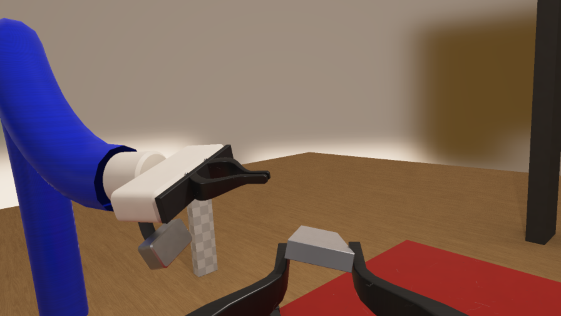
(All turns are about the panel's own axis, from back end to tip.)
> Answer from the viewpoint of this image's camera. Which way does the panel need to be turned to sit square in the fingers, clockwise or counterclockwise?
counterclockwise

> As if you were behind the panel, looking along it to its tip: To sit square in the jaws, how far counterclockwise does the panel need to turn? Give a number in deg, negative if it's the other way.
13

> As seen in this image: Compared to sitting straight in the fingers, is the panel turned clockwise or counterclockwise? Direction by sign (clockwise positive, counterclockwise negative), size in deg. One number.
13
